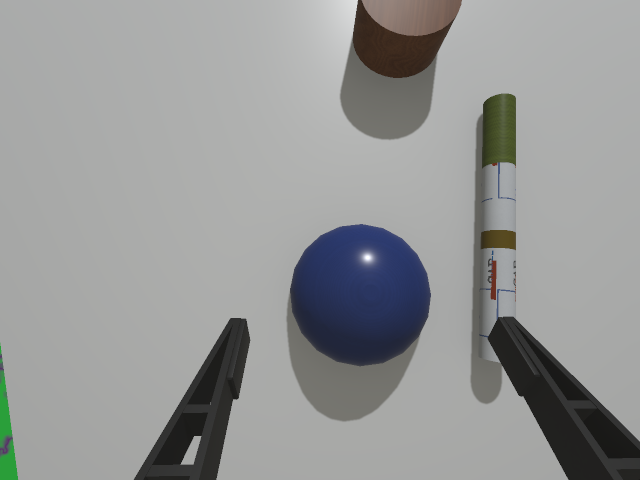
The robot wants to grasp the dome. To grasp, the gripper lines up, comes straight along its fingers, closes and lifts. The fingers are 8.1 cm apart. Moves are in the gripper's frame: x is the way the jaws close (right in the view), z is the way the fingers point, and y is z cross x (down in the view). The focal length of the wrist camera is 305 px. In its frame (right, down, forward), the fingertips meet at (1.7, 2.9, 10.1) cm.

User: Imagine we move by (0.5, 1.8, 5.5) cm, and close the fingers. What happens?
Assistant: It's held firmly, and lifts cleanly.

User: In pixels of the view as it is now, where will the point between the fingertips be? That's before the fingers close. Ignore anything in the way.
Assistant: (359, 264)

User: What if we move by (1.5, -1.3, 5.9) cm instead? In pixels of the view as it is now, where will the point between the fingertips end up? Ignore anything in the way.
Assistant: (386, 205)

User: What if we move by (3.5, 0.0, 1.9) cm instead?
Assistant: (453, 287)

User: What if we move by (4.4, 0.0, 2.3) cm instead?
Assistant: (472, 281)
